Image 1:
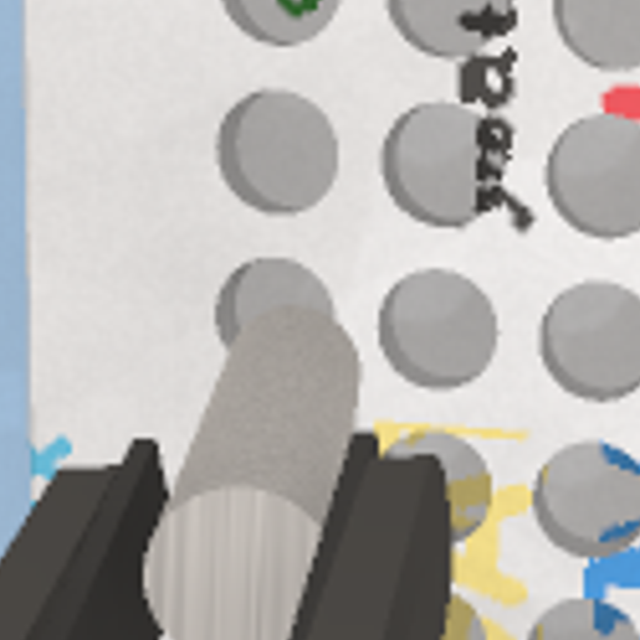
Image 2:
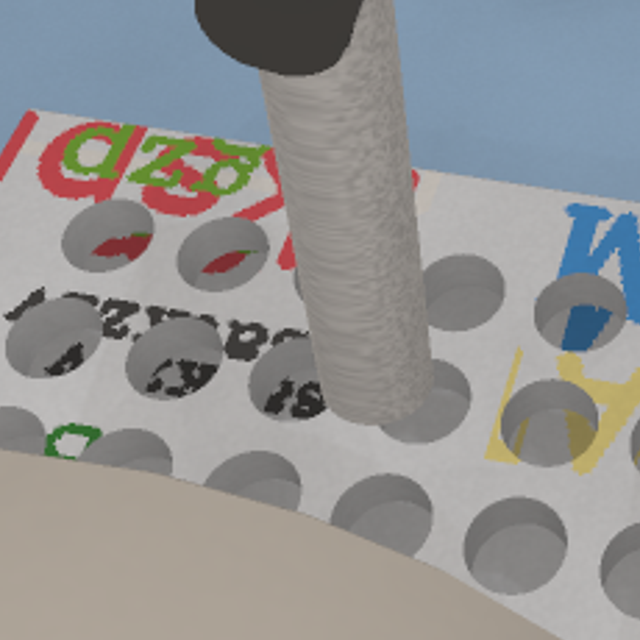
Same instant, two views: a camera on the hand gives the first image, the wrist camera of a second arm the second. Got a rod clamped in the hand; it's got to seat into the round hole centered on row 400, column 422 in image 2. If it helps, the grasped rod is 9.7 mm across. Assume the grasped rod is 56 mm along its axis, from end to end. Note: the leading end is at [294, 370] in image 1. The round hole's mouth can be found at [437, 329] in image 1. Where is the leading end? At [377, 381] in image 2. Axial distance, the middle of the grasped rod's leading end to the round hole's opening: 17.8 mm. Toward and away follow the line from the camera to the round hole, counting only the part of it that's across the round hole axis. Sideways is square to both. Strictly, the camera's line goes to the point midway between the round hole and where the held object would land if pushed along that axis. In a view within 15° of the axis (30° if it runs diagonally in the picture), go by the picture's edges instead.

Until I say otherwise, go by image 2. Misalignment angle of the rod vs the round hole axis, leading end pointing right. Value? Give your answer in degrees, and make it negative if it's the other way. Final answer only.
-7
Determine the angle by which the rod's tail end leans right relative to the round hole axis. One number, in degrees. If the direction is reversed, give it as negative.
7
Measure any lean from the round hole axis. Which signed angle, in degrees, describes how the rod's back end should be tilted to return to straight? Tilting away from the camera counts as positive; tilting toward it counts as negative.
-8°
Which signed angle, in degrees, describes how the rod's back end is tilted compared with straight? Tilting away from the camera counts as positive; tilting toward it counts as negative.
+8°
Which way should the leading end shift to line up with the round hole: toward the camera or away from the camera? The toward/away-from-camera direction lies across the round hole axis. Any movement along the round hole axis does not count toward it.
Away
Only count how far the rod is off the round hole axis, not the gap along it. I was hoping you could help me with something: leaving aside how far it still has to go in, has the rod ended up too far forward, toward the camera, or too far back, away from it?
forward
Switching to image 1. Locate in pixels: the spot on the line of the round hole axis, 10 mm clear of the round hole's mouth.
[416, 347]
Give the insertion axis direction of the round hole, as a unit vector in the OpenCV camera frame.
[0.00, -0.25, 0.97]
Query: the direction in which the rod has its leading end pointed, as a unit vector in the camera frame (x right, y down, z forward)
[-0.17, -0.28, 0.94]
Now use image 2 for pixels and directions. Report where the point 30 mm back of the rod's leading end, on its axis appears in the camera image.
[338, 121]
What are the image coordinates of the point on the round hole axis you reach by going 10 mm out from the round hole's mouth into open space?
[406, 350]
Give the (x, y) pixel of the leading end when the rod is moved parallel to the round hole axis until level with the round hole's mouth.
[410, 470]
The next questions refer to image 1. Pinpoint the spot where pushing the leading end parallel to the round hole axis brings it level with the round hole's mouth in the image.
[344, 336]
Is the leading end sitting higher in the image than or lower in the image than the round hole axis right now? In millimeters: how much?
Lower, 0.6 mm
